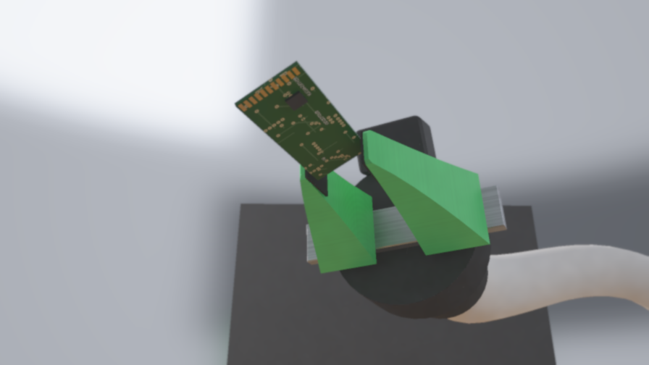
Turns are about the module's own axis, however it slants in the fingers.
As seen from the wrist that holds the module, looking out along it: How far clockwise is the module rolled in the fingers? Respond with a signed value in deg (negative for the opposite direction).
21
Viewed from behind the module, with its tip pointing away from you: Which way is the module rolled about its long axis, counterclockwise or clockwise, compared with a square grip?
clockwise
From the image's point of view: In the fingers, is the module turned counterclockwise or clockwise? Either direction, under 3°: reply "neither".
counterclockwise
